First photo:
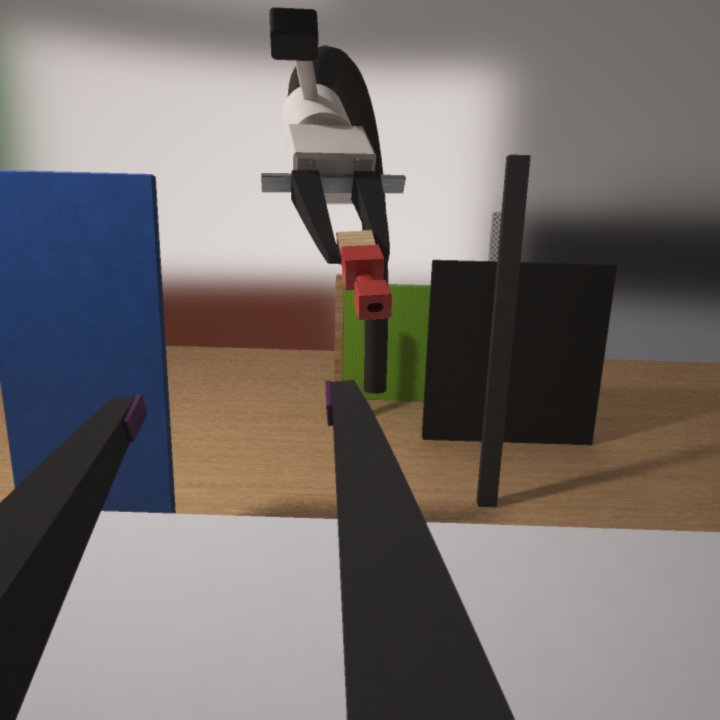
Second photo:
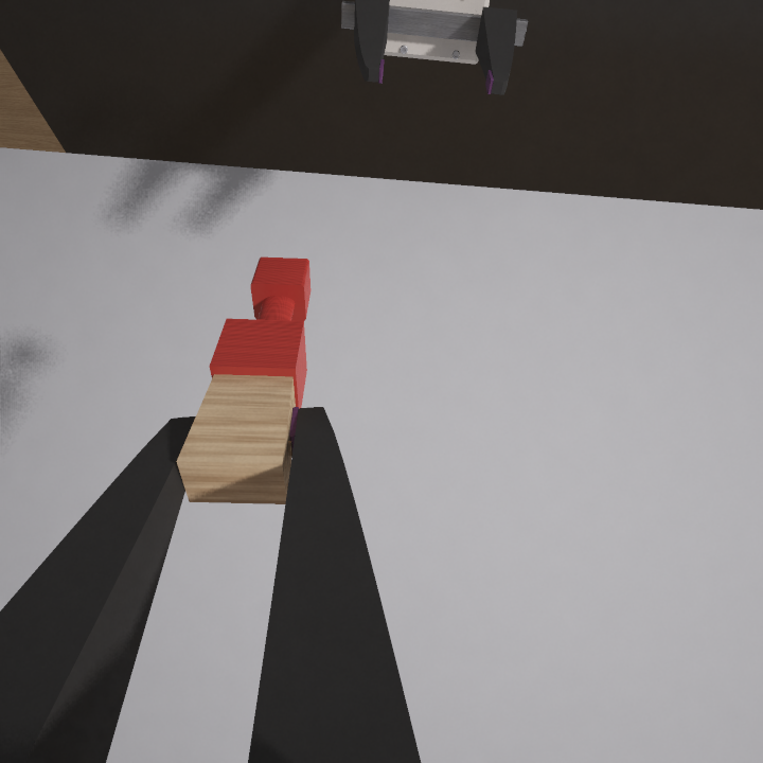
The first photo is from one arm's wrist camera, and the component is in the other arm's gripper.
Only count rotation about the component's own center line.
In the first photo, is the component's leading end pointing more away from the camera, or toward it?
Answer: Toward
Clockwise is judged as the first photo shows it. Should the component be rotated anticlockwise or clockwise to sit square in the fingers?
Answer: Clockwise
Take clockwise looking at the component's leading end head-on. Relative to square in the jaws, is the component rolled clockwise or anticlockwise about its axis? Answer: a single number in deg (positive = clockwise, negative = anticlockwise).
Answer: -4
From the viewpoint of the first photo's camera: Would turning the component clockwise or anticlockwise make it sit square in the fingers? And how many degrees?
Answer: 4 degrees clockwise
